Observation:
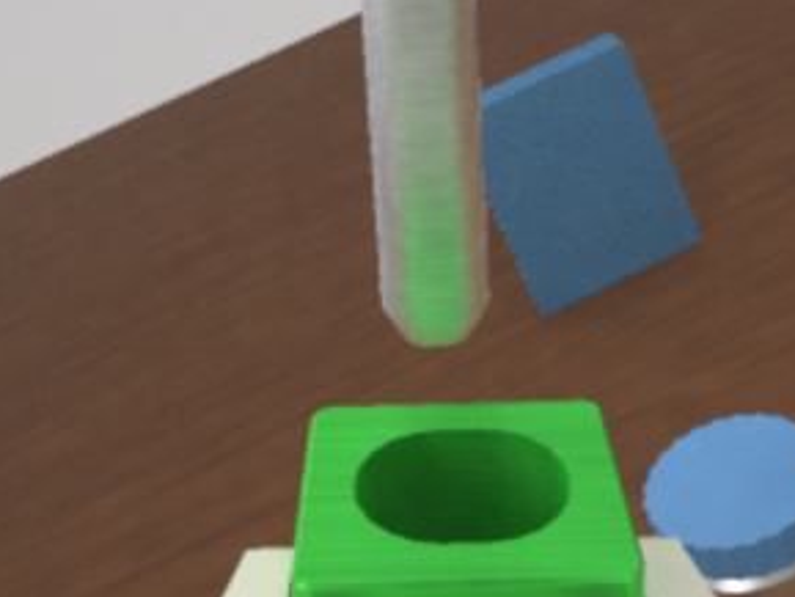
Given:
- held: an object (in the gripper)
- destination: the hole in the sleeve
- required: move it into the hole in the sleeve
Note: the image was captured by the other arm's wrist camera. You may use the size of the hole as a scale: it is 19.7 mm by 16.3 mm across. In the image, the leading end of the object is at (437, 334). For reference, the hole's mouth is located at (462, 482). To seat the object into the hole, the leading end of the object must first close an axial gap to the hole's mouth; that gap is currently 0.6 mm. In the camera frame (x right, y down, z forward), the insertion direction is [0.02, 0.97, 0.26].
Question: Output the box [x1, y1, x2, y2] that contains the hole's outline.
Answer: [354, 428, 571, 543]

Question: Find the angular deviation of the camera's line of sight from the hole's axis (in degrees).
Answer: 54 deg

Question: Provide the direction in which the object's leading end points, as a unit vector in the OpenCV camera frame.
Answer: [0.06, 0.97, 0.24]

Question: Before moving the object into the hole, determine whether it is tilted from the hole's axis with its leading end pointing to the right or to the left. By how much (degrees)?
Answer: right, 2 deg

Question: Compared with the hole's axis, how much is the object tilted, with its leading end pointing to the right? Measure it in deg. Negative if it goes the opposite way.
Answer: 2

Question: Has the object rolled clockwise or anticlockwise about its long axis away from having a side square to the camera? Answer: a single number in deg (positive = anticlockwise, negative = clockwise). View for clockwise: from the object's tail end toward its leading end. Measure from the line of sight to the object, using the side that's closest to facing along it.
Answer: 1

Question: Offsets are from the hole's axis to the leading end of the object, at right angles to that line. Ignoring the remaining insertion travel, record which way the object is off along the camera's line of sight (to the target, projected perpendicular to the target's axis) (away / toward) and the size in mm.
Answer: Away, 25.3 mm

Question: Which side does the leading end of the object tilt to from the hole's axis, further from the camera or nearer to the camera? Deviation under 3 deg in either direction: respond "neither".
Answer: neither

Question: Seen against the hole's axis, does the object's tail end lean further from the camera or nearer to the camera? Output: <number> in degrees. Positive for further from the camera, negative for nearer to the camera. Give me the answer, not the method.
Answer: 1
